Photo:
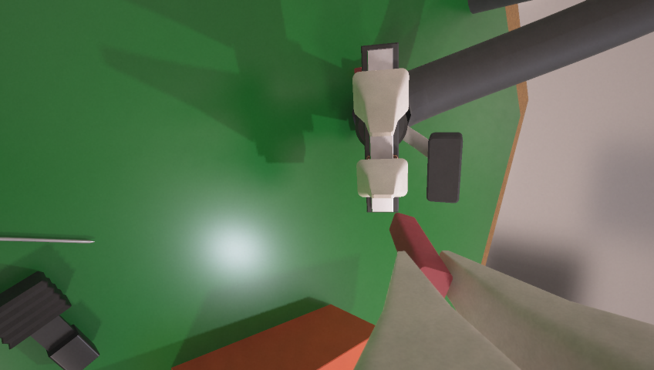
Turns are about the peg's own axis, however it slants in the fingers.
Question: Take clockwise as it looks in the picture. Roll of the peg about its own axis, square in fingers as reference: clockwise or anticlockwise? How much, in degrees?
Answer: Clockwise, 16°
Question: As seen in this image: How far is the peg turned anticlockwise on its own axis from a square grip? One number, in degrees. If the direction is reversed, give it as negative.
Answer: -16
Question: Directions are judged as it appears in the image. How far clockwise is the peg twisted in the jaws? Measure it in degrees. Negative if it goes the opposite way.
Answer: 16
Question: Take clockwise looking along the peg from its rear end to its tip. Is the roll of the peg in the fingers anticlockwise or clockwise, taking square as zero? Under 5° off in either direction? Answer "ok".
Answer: Clockwise
